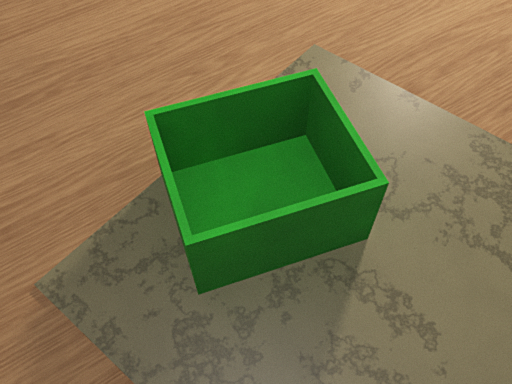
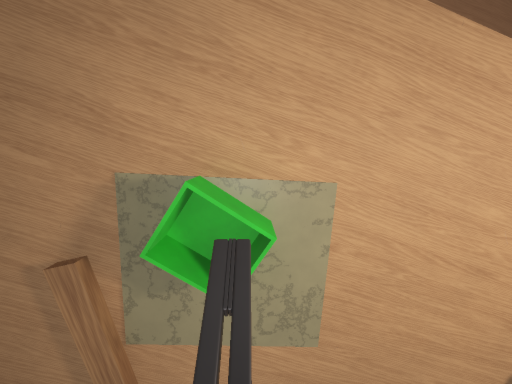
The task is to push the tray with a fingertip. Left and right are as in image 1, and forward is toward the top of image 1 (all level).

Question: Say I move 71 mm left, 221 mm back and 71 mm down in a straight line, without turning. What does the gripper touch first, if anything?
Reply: Nothing
